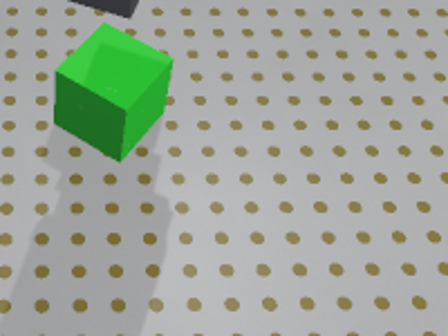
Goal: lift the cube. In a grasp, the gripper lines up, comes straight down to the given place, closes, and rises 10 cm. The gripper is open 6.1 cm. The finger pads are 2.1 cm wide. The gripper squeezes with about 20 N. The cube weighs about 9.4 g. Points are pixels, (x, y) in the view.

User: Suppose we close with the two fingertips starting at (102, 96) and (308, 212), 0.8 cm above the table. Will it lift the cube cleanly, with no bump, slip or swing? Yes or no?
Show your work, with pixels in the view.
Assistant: Way in: a finger hits the cube at (82, 85).
Answer: No
